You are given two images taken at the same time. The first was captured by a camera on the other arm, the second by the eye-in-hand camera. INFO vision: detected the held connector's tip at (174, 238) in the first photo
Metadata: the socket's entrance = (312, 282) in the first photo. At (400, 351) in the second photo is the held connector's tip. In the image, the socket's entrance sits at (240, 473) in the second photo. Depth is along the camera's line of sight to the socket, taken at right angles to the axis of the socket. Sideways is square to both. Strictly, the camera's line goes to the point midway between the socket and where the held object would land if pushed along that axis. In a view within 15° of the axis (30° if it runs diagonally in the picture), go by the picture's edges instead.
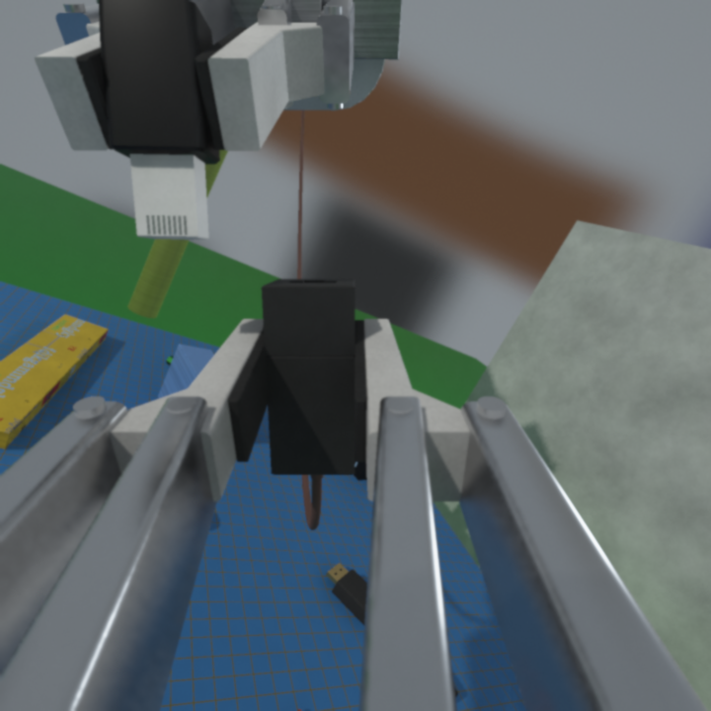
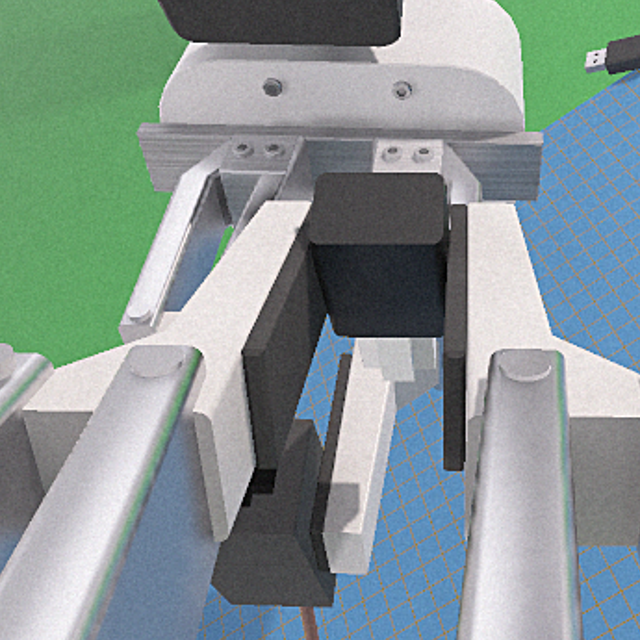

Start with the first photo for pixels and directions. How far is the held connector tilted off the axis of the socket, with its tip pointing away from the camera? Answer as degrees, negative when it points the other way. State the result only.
-2
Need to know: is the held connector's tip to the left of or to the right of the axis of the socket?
Left
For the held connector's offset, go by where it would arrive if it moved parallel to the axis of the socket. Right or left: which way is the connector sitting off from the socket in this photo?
left
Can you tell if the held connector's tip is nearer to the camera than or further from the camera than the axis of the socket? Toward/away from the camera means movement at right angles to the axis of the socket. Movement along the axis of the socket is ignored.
Nearer
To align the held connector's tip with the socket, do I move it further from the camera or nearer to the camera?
Further
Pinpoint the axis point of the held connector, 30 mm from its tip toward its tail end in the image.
(162, 70)
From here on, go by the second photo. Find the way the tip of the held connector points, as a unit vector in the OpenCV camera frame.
[0.01, 0.54, 0.84]
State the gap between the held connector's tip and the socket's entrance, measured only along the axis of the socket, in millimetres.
10.0 mm
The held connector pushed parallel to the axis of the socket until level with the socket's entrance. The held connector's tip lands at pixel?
(404, 379)
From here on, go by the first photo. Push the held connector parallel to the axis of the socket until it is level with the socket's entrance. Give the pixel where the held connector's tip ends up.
(179, 288)
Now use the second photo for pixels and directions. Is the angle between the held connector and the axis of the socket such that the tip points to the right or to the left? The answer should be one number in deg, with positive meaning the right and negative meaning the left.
1
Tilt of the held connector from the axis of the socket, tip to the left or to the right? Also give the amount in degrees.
Right, 1°
